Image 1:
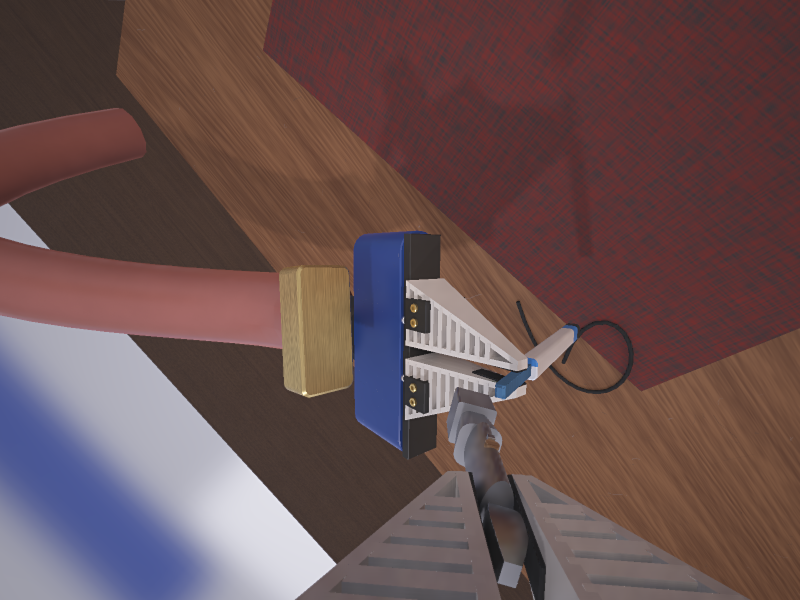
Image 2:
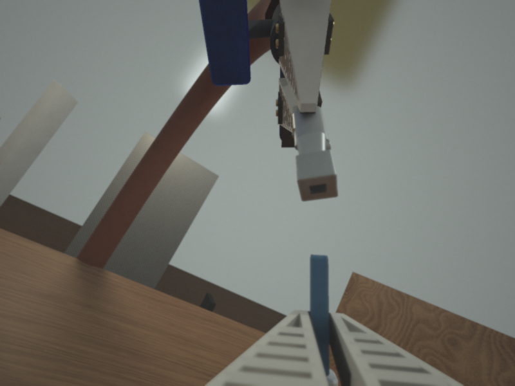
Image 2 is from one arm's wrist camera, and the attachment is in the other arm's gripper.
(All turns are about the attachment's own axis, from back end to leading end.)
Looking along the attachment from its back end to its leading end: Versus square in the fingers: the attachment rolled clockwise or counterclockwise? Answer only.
clockwise
